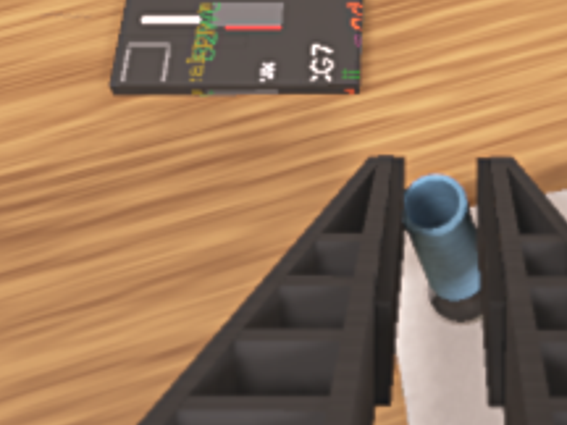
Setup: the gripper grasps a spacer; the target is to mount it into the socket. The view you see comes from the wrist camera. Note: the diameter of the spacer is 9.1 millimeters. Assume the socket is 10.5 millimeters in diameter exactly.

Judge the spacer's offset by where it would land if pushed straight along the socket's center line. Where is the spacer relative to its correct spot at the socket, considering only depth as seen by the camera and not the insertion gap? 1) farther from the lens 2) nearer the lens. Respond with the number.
2

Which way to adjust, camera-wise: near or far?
Far.

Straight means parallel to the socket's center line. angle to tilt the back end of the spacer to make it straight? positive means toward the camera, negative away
+5°

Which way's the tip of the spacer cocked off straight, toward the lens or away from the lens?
Toward

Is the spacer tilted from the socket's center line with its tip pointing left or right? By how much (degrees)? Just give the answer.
right, 10 degrees

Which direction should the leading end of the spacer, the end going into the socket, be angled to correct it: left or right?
left
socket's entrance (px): (460, 286)
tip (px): (456, 270)
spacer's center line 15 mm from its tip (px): (439, 223)
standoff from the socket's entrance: 12 mm
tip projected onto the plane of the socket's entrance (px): (455, 296)
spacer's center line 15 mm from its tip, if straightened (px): (458, 232)
